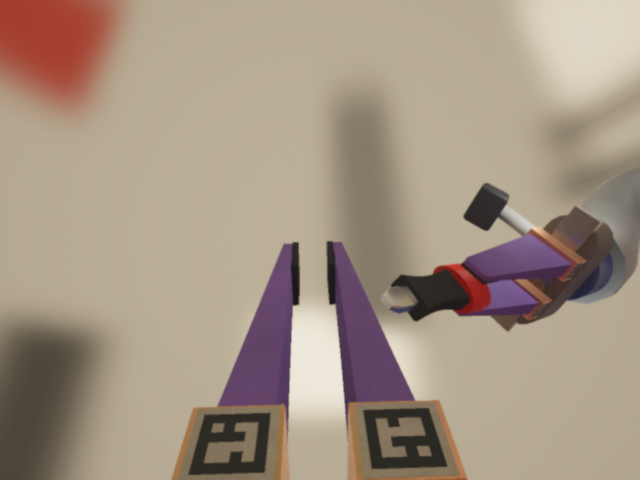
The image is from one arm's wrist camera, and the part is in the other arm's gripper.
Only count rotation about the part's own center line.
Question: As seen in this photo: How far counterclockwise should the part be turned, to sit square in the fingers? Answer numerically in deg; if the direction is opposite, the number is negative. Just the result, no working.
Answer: 10

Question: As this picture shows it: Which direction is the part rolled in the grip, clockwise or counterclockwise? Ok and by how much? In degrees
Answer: clockwise, 10°
